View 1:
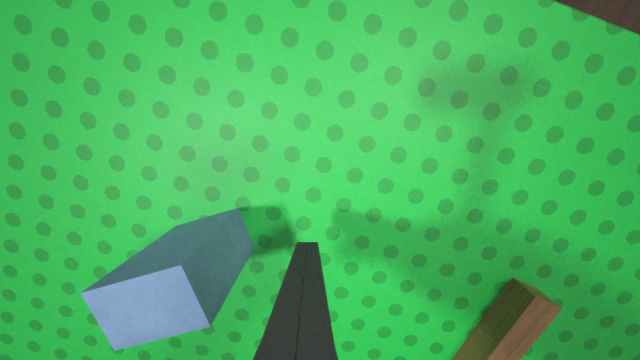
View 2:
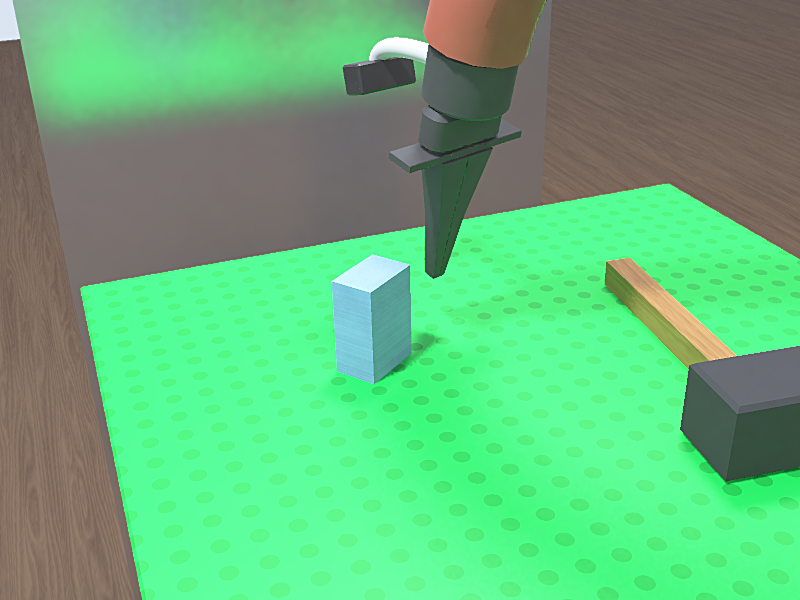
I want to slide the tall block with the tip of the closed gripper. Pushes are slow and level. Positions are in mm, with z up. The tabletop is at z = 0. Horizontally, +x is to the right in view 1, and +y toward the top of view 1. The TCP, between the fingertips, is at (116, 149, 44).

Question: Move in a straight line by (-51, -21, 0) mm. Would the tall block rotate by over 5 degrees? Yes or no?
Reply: Yes

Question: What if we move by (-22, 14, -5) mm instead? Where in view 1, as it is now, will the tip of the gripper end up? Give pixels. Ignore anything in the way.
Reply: (269, 220)

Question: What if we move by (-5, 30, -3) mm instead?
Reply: (297, 195)
